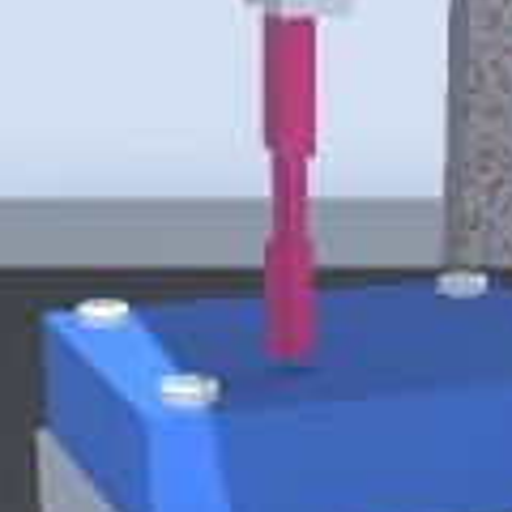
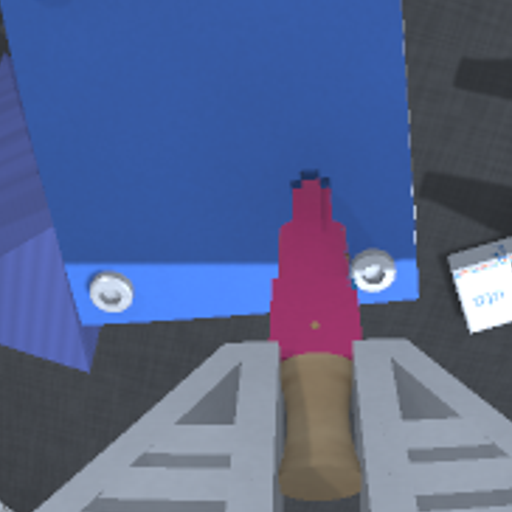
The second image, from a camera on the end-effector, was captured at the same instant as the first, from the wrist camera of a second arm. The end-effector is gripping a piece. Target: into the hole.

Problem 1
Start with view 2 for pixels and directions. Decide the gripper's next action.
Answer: Roll the piece 5 degrees counterclockwise, as seen from its tail end. Then guide it straight in.
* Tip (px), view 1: x=289, y=352
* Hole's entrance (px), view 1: x=289, y=370
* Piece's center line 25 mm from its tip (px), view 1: x=288, y=84
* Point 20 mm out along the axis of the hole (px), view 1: x=288, y=160
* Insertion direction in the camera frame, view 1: [0.01, 0.90, 0.44]
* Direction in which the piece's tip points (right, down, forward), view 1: [0.00, 0.90, 0.44]
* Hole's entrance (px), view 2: x=311, y=187
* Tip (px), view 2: x=311, y=195
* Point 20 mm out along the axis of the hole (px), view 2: x=313, y=286
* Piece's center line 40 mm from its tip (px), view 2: x=319, y=443
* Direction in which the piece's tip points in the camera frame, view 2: [-0.07, -0.41, 0.91]
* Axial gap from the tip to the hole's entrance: 1.8 mm
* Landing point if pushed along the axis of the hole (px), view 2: x=311, y=187
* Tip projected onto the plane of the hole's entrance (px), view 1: x=289, y=370
